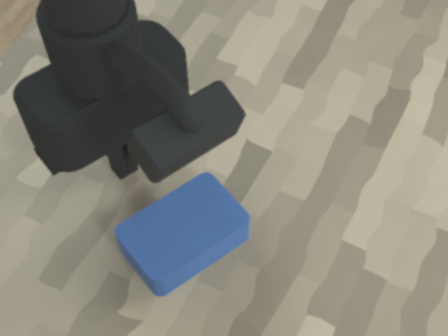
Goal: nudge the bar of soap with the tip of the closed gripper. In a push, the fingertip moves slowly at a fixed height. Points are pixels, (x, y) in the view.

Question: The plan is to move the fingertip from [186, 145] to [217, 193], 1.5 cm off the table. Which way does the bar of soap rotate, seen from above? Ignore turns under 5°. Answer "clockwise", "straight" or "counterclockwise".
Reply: clockwise
